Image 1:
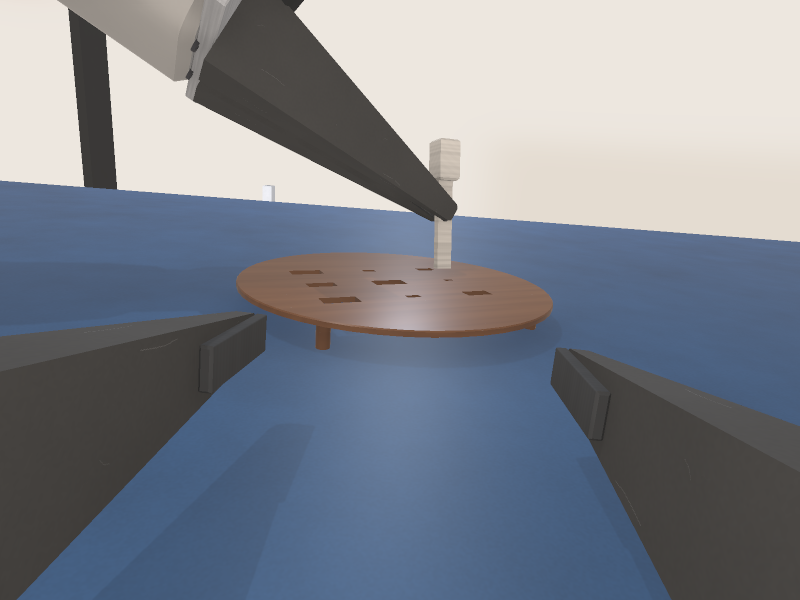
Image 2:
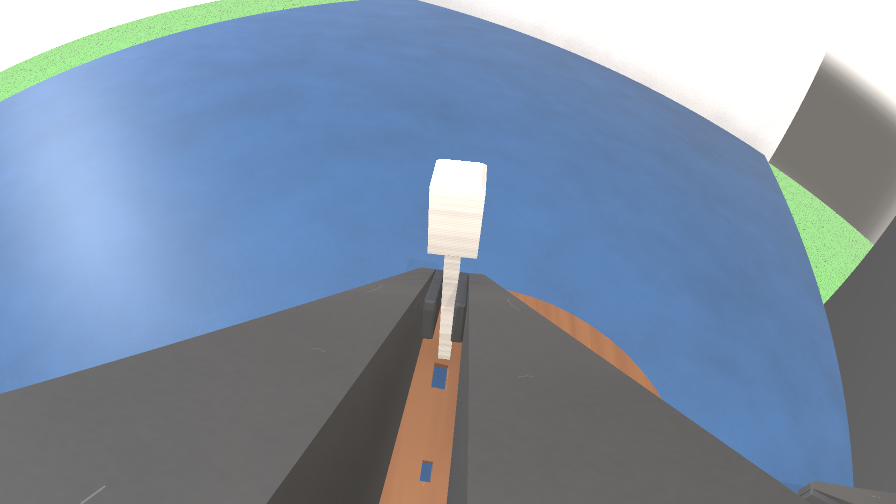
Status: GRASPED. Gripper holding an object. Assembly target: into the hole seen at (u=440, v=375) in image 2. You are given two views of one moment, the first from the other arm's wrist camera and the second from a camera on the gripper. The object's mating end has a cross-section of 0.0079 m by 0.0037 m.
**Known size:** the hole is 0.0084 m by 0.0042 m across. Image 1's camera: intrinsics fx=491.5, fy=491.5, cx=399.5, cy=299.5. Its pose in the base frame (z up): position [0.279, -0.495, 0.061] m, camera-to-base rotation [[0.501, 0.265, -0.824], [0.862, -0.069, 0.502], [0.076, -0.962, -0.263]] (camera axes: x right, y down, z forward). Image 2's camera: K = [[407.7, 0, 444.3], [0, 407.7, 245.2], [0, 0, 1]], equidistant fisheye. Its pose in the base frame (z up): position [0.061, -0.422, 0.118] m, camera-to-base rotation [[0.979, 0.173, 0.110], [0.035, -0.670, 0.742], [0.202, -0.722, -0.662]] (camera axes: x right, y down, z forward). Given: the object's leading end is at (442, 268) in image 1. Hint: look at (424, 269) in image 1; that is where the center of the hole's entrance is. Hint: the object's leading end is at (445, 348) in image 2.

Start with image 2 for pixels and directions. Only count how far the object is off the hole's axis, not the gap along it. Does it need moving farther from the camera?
No.
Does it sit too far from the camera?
Yes.
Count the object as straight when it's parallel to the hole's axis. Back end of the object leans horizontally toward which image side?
Left
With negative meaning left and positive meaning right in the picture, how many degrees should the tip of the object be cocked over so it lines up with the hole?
-9°
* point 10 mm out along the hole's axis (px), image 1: (426, 249)
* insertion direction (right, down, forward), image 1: [-0.08, 0.96, 0.26]
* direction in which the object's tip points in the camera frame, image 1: [-0.01, 0.99, 0.12]
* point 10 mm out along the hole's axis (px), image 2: (447, 358)
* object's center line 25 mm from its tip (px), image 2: (449, 294)
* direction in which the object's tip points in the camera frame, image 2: [-0.05, 0.75, 0.66]
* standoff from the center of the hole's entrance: 0.5 mm
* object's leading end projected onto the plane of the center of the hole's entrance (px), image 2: (445, 349)
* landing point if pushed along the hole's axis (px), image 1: (442, 269)
